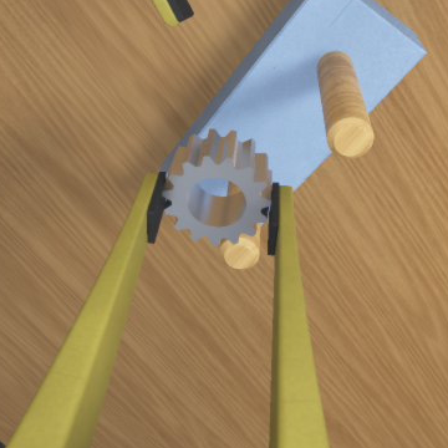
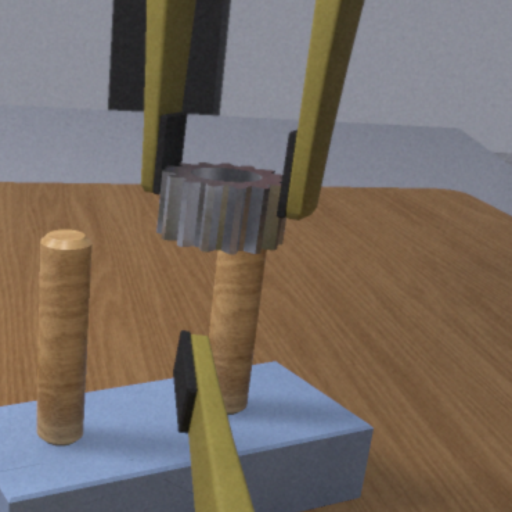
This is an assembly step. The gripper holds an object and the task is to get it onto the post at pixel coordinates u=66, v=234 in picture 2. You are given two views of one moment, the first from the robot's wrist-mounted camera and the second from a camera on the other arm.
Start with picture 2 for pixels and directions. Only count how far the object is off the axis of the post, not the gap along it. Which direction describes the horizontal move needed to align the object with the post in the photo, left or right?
Left
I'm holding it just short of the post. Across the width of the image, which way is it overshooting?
To the right.
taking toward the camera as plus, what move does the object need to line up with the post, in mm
-6.2 mm
